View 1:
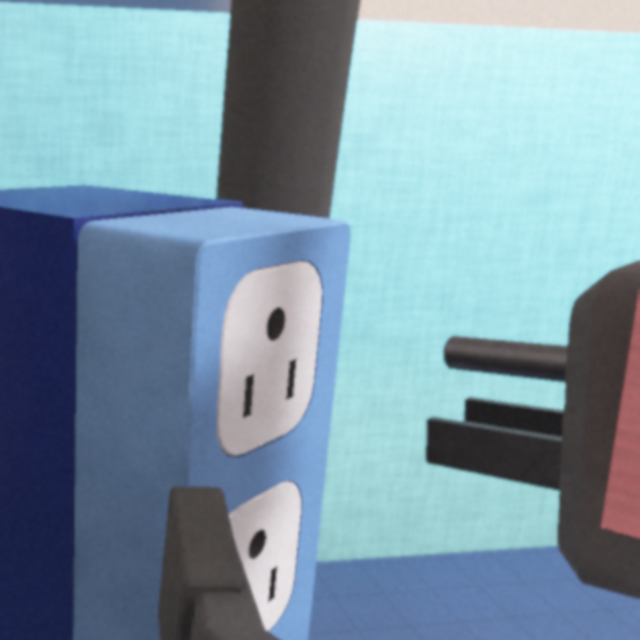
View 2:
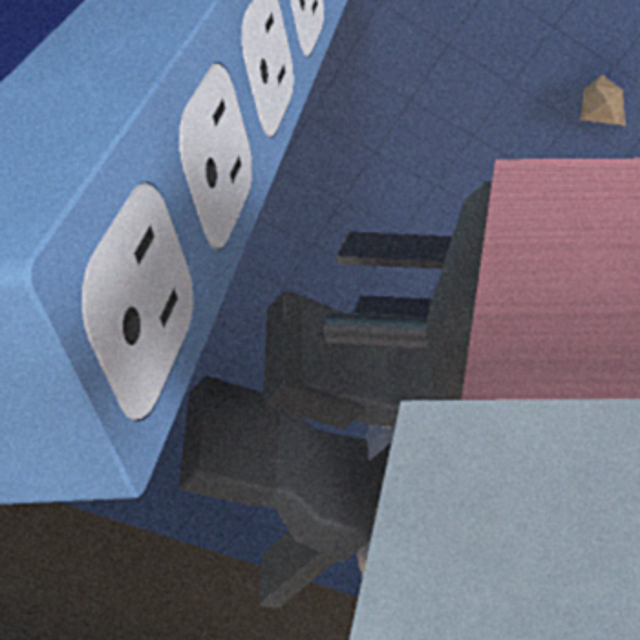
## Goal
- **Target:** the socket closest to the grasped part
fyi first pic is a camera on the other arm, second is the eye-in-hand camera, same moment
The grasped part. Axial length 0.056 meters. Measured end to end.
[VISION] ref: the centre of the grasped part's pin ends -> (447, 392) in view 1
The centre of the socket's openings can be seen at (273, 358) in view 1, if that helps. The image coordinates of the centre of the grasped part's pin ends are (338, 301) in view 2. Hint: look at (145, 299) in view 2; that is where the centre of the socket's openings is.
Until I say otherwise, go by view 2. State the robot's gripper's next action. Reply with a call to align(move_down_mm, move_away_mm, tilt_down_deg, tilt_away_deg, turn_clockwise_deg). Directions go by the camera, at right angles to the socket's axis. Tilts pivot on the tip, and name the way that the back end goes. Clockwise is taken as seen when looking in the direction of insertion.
align(-1.5, 1.1, -5, 5, -1)
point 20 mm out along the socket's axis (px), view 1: (387, 388)
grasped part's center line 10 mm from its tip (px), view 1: (524, 403)
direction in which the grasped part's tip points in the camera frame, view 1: [-0.70, -0.09, 0.70]
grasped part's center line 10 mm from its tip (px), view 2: (403, 305)
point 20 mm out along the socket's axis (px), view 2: (280, 294)
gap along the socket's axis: 28.9 mm
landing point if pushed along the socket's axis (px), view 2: (142, 309)
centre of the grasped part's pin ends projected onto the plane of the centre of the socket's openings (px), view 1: (272, 348)
